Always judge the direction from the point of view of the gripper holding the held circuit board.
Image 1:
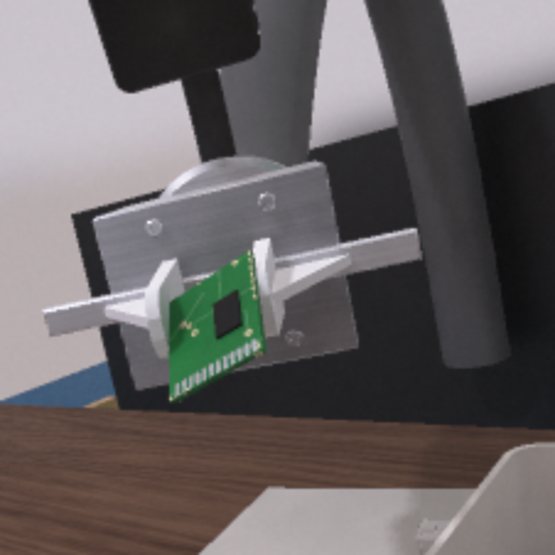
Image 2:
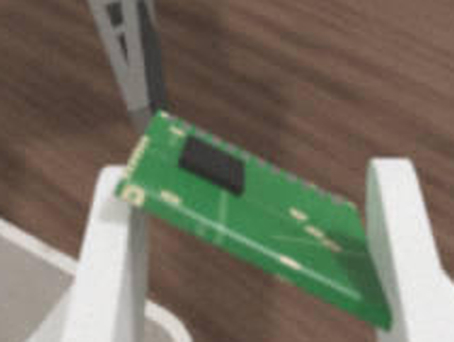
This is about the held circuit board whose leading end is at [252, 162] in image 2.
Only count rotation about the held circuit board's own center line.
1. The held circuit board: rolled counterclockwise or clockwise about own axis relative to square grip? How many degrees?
Clockwise, 26°
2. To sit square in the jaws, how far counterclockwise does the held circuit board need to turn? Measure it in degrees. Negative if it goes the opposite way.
+26
